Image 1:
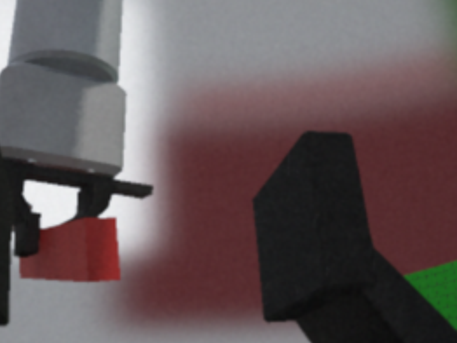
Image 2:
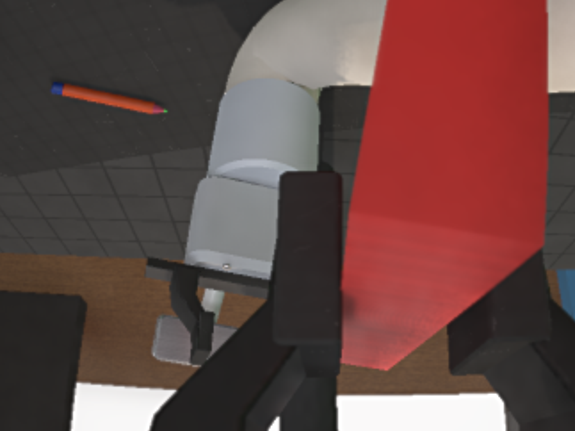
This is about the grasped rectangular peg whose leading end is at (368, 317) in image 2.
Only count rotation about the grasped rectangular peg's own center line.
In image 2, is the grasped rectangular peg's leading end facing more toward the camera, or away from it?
Away
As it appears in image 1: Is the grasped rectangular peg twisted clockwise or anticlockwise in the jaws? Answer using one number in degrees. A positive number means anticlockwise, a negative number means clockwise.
10
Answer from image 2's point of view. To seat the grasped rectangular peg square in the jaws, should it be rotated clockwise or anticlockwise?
Anticlockwise
